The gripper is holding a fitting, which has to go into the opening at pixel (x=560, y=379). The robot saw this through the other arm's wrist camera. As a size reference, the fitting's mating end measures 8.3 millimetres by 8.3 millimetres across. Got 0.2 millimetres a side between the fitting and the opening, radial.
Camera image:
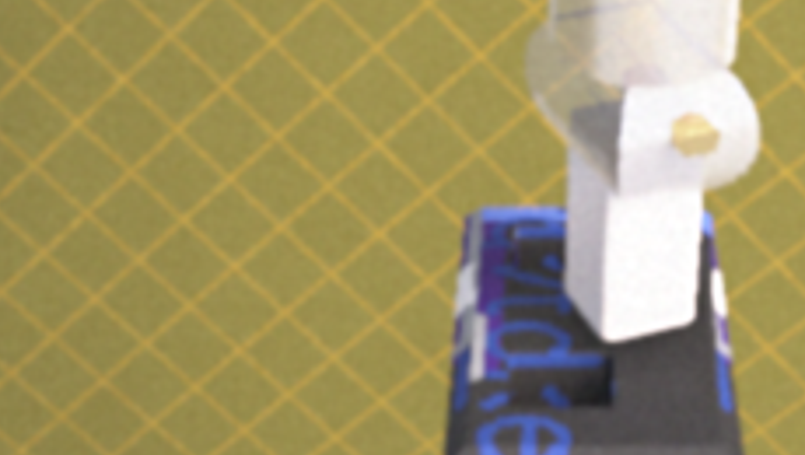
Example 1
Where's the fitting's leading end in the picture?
[628, 305]

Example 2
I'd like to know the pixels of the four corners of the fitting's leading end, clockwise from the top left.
[565, 291], [650, 271], [691, 320], [604, 341]

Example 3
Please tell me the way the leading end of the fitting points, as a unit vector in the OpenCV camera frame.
[-0.02, 0.81, 0.59]

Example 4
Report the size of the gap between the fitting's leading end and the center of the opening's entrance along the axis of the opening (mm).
3.0 mm

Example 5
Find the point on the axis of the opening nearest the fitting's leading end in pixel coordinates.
[560, 347]

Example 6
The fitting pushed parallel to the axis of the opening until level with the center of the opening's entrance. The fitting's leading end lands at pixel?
[627, 337]

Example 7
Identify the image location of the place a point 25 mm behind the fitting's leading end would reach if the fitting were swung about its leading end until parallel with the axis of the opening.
[633, 21]

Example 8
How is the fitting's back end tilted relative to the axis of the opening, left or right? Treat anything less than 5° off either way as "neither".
neither

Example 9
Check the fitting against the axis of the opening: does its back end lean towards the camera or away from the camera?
Towards

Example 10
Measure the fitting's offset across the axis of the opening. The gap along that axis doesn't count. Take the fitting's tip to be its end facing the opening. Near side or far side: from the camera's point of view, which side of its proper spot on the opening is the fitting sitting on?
Far side

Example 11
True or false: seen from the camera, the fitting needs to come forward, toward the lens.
True

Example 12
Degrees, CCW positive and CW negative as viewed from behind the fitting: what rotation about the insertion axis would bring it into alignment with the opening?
-24°

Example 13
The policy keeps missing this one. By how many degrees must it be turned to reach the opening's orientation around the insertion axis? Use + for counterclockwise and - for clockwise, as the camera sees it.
-24°

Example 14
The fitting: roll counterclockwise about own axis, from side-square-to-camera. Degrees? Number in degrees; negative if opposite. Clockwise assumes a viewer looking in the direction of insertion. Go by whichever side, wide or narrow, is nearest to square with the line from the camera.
27
